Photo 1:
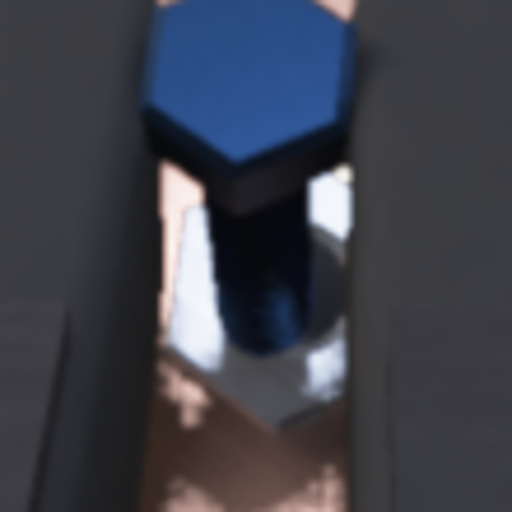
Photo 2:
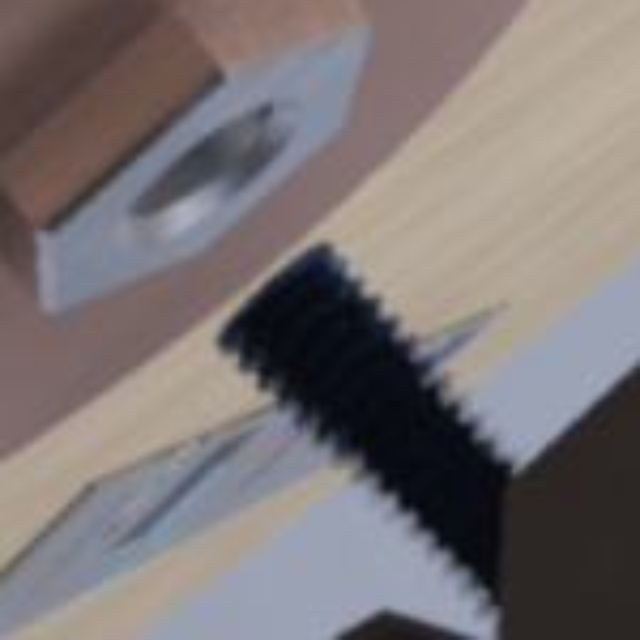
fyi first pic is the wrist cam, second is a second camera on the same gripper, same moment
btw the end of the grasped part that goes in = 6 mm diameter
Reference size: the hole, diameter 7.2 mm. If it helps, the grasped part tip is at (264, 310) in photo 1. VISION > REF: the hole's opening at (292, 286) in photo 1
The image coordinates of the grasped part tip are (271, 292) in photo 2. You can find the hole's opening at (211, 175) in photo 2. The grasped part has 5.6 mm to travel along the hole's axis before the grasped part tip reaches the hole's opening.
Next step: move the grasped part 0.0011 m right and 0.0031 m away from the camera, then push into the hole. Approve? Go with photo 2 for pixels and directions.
Not yet. Tilt the grasped part's back end 4 degrees left and 3 degrees toward the camera, pivoting on its tip. Then make that move, and guide it straight in.
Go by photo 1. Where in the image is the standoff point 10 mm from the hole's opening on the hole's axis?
(291, 243)
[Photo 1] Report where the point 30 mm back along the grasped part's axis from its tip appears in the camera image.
(250, 94)
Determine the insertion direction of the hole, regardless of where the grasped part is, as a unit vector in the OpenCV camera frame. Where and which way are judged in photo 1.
[-0.01, 0.48, 0.88]
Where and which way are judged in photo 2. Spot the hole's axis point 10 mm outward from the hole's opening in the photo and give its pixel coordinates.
(375, 375)
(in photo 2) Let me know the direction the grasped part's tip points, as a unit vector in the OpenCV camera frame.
[-0.68, -0.73, -0.06]
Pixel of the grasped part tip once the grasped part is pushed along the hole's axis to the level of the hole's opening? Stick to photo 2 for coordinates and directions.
(174, 174)
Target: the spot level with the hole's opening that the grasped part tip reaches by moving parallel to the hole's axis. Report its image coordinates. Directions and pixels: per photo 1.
(265, 331)
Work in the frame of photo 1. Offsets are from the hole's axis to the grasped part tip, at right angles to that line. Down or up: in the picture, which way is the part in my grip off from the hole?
down
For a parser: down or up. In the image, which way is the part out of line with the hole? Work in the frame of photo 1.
down
